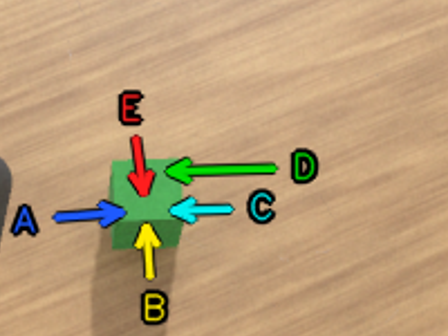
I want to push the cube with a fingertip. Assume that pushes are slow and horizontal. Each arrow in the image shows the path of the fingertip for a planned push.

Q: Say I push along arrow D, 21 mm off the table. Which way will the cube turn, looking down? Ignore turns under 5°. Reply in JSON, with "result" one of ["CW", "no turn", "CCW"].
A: {"result": "CCW"}

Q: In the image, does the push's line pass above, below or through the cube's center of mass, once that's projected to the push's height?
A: Above it

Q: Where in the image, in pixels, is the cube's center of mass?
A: (145, 204)

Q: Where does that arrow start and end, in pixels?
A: From (273, 168) to (170, 171)
